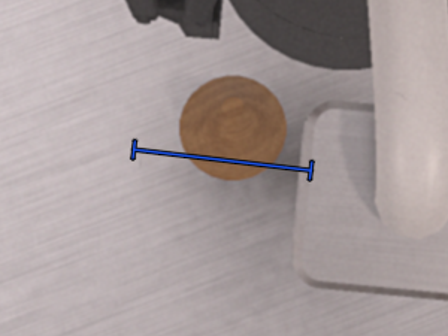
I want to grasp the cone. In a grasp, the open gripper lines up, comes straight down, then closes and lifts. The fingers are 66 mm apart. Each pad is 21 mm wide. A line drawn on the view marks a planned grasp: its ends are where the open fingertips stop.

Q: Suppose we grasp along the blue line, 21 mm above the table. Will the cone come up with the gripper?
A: No
